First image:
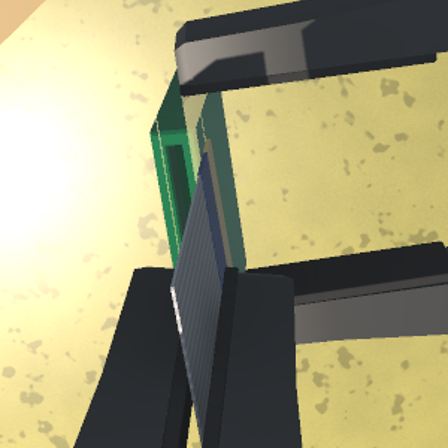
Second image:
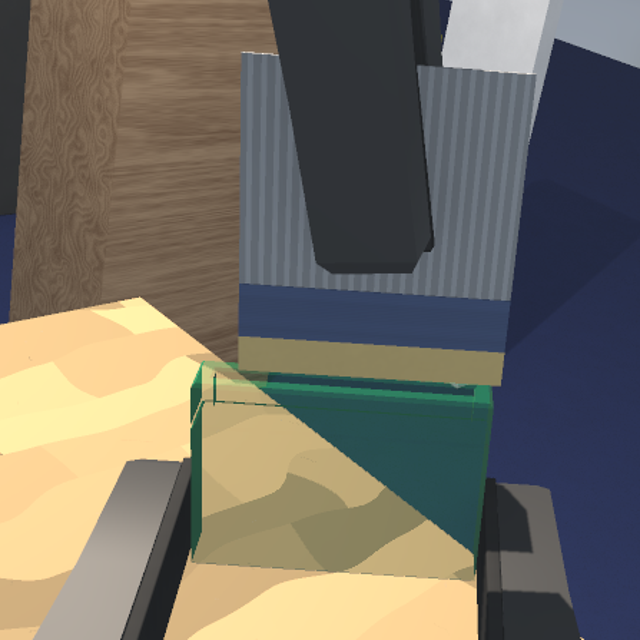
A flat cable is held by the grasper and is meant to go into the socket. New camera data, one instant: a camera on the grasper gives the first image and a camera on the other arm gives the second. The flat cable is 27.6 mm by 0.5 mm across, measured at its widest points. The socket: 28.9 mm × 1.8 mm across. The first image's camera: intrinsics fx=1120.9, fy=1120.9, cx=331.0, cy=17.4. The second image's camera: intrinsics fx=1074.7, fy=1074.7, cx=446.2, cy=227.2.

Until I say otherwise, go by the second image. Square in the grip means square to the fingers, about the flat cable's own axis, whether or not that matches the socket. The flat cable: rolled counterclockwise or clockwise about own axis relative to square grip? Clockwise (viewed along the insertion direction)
Counterclockwise
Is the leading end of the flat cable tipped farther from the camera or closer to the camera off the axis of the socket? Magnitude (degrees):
Farther, 1°
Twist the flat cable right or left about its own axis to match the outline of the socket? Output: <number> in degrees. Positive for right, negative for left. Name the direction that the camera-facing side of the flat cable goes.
-1
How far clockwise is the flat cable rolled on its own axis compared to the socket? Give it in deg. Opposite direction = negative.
-1
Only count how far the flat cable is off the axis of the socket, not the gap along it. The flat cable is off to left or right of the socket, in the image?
Right
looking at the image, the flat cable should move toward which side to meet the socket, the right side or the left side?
the left side
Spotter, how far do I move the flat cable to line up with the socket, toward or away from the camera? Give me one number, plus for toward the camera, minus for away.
-5 mm
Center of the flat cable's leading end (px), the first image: (225, 238)
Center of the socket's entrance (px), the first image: (191, 246)
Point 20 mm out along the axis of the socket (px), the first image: (167, 336)
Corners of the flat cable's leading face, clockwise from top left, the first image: (206, 143), (211, 143), (243, 327), (239, 327)
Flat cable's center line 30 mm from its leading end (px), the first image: (199, 386)
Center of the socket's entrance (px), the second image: (345, 381)
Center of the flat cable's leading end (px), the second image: (370, 376)
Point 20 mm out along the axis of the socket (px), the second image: (354, 213)
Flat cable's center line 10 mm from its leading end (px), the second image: (375, 291)
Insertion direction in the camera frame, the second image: [-0.08, 0.93, 0.36]
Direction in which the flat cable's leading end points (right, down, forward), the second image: [-0.08, 0.92, 0.38]
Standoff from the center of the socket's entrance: 4 mm
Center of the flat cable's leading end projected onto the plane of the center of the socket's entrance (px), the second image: (368, 408)
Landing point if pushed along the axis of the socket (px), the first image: (228, 223)
